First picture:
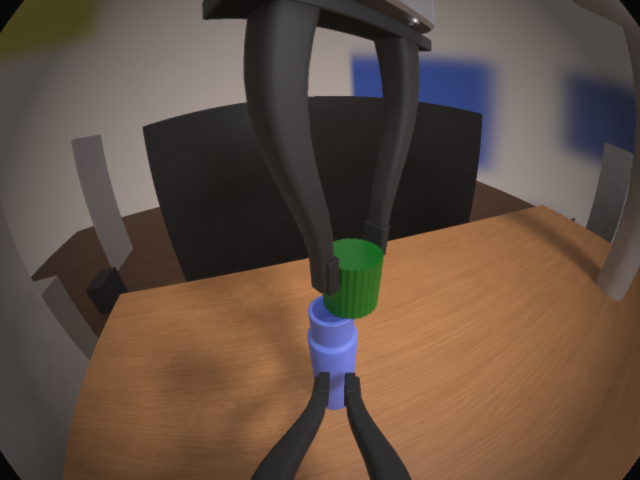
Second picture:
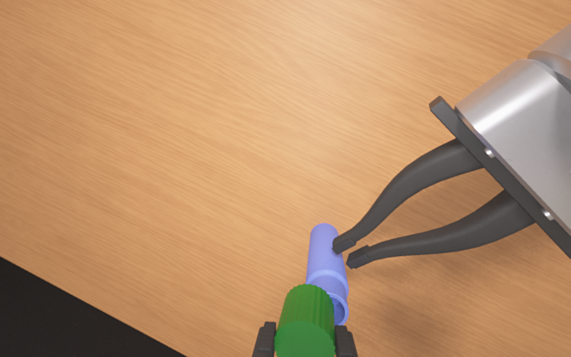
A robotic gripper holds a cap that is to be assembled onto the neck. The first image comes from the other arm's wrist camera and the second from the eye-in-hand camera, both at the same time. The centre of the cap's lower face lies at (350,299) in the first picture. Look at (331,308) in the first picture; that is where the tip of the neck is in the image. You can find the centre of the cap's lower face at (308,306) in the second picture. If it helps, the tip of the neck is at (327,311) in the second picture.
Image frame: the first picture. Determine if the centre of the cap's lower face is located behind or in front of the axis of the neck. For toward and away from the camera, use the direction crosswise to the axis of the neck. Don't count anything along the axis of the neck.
behind

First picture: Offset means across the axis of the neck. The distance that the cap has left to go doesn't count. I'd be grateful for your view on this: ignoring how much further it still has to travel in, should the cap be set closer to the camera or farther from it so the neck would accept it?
closer

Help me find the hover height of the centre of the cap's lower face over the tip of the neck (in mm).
1 mm

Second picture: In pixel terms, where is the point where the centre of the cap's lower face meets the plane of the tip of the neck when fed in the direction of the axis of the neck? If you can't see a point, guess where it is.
(308,305)

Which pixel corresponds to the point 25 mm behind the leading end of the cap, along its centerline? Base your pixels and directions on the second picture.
(304,344)

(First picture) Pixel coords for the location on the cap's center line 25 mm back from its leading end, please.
(352,256)

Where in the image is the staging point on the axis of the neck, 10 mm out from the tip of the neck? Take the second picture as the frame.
(328,325)

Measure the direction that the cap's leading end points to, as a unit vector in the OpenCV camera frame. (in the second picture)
[0.17, -0.16, 0.97]

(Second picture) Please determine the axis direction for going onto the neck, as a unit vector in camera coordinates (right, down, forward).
[0.13, -0.16, 0.98]

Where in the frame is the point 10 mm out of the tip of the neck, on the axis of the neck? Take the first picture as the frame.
(330,293)

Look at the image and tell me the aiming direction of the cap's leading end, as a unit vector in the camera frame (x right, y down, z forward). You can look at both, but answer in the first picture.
[0.03, 0.88, 0.47]

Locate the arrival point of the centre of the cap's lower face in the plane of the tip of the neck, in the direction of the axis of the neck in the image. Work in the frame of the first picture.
(350,300)
